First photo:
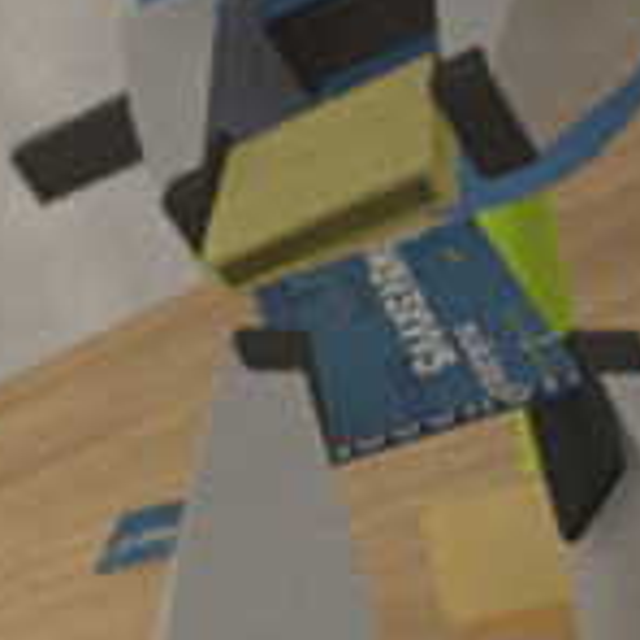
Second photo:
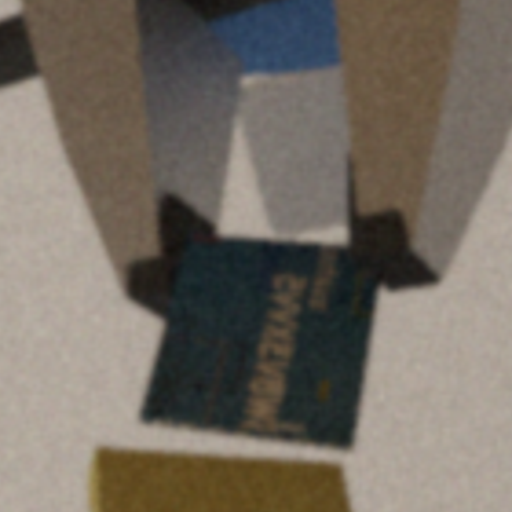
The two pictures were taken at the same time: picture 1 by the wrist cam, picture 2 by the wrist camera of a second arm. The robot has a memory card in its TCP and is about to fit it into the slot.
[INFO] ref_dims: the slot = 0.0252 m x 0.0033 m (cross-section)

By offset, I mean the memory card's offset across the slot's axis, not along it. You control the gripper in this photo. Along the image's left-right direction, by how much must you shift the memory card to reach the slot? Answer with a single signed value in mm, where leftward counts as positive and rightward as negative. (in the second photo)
+4.0 mm

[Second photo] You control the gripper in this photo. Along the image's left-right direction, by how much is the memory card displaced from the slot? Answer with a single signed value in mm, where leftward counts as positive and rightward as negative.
-4.0 mm

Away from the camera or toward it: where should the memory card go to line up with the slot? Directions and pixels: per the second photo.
Away from it

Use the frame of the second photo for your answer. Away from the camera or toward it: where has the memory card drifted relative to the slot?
Toward it

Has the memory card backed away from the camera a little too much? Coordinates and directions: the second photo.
No

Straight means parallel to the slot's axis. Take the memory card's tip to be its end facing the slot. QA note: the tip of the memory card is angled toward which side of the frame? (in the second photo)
Left

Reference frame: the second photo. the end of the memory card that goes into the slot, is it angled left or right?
left

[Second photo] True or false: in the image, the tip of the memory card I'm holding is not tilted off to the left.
False
